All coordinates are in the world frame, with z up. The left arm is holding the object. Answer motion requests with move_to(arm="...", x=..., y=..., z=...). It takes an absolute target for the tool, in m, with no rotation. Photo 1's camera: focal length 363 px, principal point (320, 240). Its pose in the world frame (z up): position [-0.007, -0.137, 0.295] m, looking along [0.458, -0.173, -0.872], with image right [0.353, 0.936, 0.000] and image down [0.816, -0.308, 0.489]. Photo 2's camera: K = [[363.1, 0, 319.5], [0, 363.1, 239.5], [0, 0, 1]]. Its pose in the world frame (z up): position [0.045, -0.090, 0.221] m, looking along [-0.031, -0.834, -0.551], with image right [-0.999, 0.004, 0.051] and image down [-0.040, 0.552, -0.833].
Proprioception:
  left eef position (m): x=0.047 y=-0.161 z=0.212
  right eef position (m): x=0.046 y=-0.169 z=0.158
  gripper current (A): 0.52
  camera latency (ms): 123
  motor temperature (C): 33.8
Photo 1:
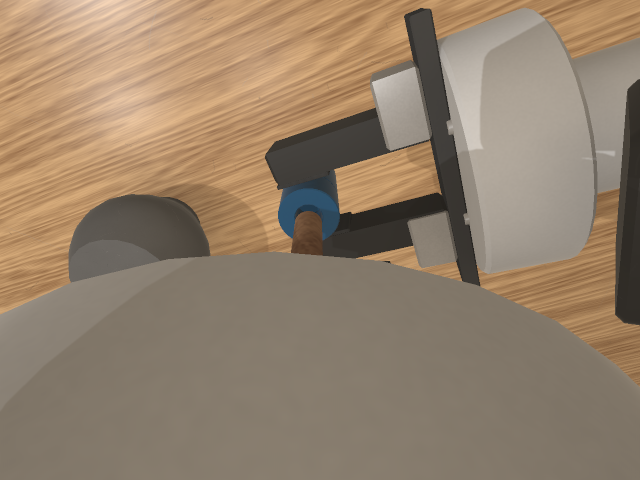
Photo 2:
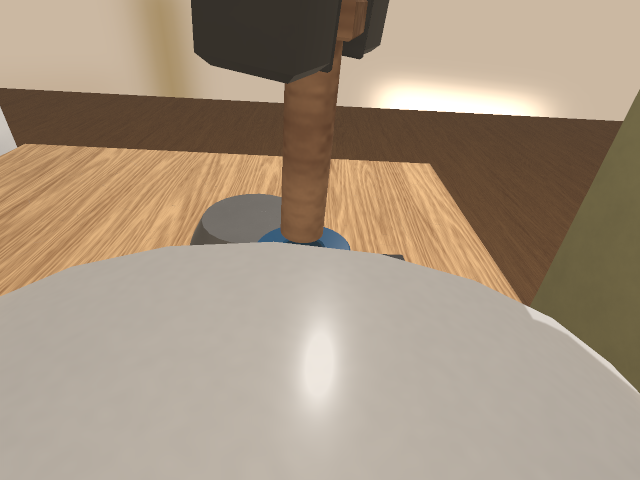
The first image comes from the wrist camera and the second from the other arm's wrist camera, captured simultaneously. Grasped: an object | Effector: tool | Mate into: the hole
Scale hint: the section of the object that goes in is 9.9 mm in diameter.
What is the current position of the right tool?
x=0.046 y=-0.169 z=0.158
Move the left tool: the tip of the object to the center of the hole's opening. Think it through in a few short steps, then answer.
Now at x=0.047 y=-0.161 z=0.212
Move by x=0.000 y=0.000 z=-0.005
x: 0.047 + 0.000 = 0.047
y: -0.161 + 0.000 = -0.161
z: 0.212 - 0.005 = 0.207
Answer: move_to(arm="left", x=0.047, y=-0.161, z=0.207)
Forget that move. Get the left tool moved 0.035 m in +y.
move_to(arm="left", x=0.047, y=-0.126, z=0.212)
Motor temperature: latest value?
33.8 C
